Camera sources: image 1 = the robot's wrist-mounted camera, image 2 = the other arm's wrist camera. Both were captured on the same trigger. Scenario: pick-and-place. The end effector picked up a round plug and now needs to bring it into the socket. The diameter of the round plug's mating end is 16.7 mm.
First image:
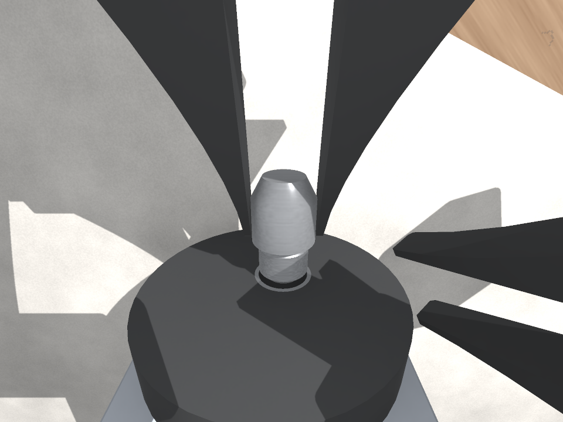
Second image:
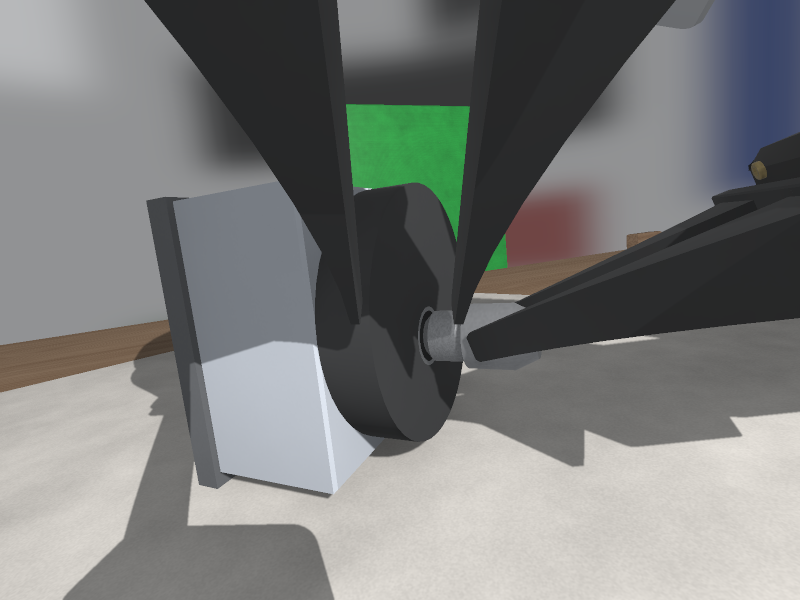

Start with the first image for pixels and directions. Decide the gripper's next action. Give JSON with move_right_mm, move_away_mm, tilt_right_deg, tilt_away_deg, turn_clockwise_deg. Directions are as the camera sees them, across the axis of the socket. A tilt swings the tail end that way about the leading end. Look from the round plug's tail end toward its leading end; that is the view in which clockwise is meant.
{"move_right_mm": -0.1, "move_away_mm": 0.0, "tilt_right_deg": 0, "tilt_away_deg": 0, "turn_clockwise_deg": 0}
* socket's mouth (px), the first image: [282, 273]
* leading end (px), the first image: [283, 272]
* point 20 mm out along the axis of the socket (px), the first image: [283, 222]
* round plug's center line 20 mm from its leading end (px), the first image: [283, 221]
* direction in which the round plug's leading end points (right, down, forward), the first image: [-0.01, 0.91, 0.42]
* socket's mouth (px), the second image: [429, 335]
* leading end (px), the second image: [429, 335]
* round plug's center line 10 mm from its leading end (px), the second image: [458, 335]
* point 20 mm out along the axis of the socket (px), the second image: [487, 335]
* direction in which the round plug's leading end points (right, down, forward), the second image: [-0.91, 0.04, 0.42]
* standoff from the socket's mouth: 0 mm
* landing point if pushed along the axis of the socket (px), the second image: [429, 335]
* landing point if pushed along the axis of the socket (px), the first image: [283, 273]
